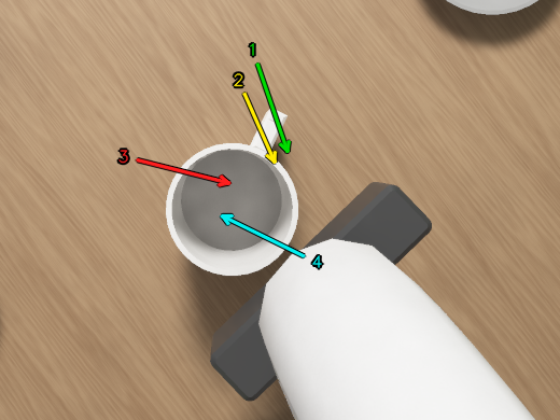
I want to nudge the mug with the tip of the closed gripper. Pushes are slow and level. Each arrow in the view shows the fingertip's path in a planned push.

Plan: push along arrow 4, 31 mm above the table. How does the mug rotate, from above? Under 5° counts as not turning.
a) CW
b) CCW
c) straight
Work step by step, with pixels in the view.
The push goes from [303, 256] to [222, 216].
In the view, it goes mostly left.
The center of mass is at [235, 195].
The push's line passes below the center of mass.
Pushing left, below the center of mass, turns it clockwise.
Answer: a
